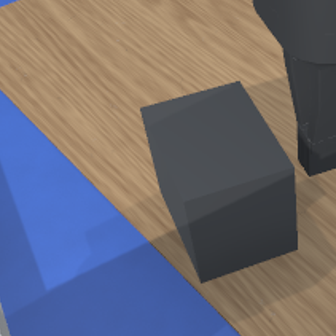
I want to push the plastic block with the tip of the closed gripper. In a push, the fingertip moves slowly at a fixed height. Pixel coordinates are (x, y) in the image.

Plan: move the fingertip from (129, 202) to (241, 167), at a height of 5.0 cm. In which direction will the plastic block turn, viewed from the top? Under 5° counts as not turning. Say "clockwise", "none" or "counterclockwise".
counterclockwise
